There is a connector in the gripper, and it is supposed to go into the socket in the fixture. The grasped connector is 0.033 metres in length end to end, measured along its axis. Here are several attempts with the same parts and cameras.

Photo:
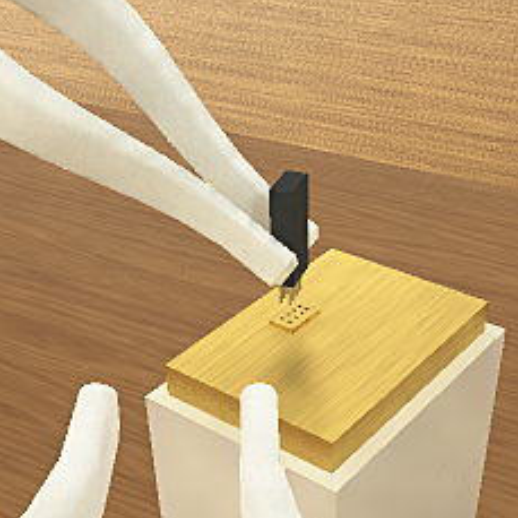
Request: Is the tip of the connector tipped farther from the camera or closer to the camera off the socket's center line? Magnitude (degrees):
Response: 0 degrees

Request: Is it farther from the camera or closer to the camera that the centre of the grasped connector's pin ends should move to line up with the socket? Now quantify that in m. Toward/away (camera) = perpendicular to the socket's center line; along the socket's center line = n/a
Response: farther, 0.0023 m

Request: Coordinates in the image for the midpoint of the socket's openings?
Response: [294, 313]

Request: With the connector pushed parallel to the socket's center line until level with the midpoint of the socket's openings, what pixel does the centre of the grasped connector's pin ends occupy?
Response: [290, 318]

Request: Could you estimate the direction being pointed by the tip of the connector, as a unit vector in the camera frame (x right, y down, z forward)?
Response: [0.04, 0.77, 0.64]

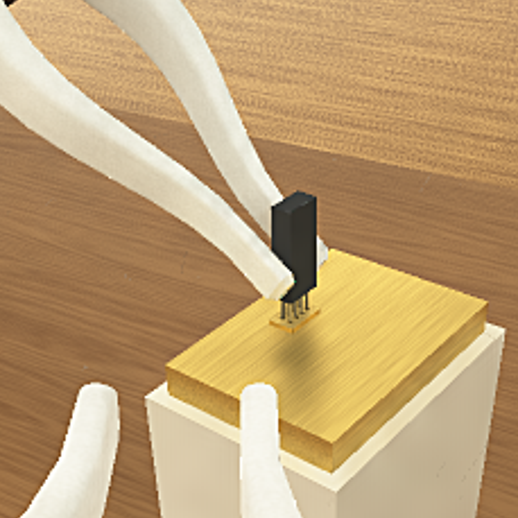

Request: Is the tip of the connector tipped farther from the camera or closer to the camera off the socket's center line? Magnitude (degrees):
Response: 0 degrees

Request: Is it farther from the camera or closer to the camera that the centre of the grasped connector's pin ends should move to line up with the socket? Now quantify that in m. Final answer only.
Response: 0.0000 m

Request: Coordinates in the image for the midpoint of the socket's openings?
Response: [294, 313]

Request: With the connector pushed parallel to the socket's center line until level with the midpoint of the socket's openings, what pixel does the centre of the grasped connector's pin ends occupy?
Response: [294, 313]

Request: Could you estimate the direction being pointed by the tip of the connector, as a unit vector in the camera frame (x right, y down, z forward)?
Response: [0.04, 0.77, 0.64]

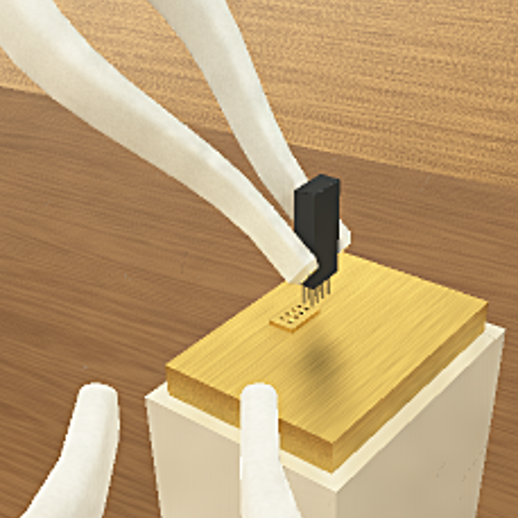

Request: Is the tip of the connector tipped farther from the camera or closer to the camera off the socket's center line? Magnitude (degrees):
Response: 0 degrees

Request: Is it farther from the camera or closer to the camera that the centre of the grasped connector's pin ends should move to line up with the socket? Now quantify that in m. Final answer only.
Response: closer, 0.0006 m

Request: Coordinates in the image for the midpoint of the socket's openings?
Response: [294, 313]

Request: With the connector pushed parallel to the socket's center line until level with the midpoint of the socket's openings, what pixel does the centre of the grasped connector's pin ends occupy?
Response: [316, 312]

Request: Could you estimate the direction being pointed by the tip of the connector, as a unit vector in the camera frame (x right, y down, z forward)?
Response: [0.04, 0.77, 0.64]

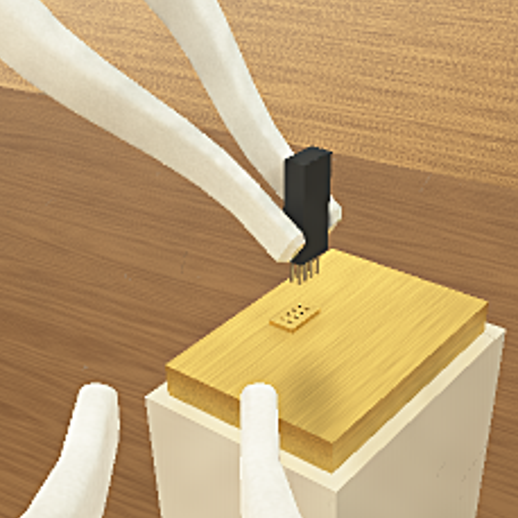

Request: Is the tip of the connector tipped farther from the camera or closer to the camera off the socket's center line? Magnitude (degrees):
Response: closer, 2 degrees

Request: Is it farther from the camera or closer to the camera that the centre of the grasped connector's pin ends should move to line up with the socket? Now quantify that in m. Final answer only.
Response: farther, 0.0033 m

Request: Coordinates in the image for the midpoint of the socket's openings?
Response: [294, 313]

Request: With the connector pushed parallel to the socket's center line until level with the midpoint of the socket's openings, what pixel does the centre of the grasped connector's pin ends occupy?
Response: [304, 320]

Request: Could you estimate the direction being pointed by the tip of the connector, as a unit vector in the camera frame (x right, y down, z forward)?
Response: [0.01, 0.80, 0.60]

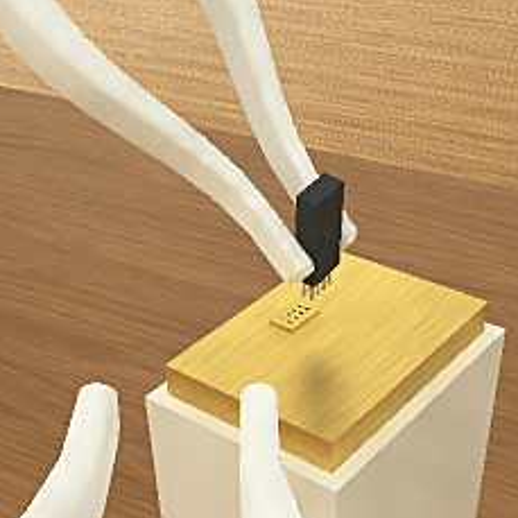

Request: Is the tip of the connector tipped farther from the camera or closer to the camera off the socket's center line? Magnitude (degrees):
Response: farther, 13 degrees

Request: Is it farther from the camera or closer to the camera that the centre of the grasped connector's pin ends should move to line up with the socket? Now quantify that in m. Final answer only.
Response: farther, 0.0030 m

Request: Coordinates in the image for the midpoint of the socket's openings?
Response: [294, 313]

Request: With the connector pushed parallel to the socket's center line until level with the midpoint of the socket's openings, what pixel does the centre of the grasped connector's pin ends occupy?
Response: [316, 319]

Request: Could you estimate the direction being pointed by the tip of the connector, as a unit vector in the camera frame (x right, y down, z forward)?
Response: [0.03, 0.61, 0.79]
